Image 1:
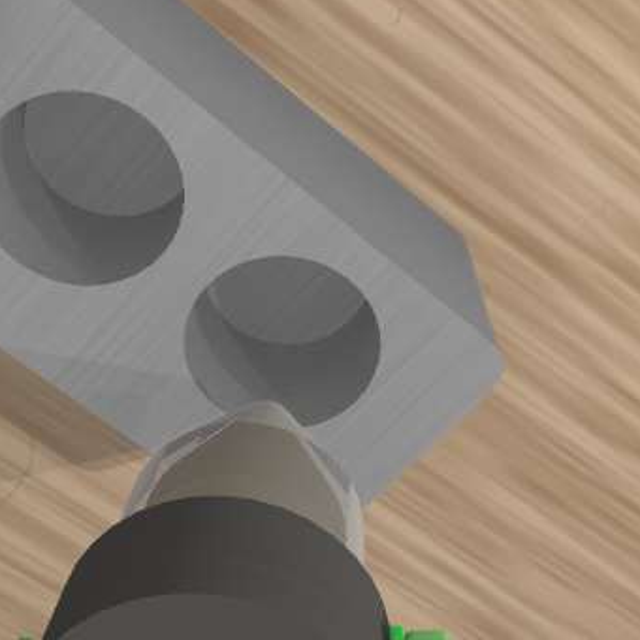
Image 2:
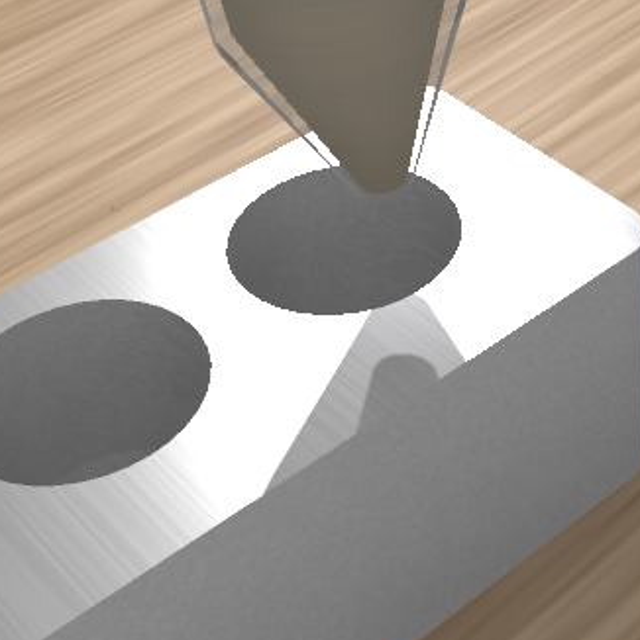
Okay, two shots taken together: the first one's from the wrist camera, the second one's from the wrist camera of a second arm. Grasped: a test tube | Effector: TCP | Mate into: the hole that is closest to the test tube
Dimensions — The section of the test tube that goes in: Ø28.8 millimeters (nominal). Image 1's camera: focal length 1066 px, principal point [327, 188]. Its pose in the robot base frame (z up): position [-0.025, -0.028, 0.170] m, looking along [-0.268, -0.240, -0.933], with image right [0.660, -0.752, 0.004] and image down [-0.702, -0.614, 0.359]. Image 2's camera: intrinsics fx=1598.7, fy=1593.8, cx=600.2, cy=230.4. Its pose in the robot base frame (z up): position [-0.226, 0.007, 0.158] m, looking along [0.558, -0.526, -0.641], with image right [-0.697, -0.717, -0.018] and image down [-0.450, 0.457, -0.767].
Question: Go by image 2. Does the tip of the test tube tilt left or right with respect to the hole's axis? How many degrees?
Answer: Right, 5°

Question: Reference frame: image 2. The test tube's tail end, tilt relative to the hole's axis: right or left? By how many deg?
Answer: Left, 5°

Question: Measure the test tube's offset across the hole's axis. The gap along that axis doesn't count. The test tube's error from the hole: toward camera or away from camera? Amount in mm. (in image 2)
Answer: Toward camera, 4 mm.

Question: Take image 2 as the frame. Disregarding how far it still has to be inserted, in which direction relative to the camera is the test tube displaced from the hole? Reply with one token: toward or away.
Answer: toward

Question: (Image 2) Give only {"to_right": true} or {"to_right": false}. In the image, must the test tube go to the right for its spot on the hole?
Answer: {"to_right": false}

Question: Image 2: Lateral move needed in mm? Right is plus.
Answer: -6 mm

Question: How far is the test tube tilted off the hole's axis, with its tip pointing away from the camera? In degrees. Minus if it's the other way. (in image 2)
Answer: +1
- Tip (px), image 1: [265, 422]
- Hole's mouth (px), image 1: [282, 345]
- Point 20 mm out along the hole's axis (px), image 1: [276, 420]
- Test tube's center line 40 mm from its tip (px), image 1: [230, 605]
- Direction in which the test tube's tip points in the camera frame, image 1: [0.04, -0.28, 0.96]
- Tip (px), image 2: [383, 182]
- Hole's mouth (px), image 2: [344, 235]
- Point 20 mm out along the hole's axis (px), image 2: [324, 107]
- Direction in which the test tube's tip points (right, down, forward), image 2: [0.10, 0.74, 0.67]
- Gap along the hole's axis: 11 mm
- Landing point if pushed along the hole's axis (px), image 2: [392, 248]
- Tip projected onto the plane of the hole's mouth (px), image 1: [268, 383]

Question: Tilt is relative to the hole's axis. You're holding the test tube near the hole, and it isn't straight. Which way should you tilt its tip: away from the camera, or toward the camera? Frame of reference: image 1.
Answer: toward
